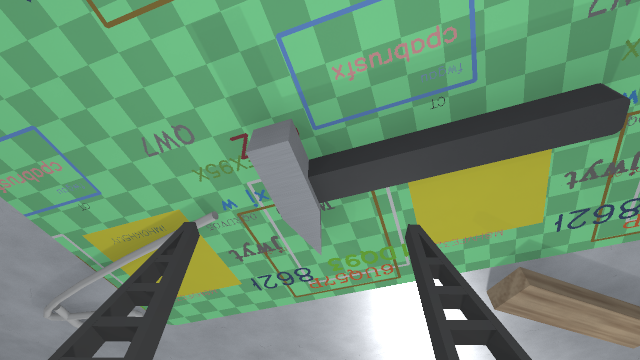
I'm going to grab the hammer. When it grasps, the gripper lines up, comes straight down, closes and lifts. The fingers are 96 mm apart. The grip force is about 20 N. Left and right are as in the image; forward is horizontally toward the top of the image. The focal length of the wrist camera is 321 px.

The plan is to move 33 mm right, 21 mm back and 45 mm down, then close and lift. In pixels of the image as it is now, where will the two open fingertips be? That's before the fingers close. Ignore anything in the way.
(281, 198) and (439, 200)

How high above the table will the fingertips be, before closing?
16 mm

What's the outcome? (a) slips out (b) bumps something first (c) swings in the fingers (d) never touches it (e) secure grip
b
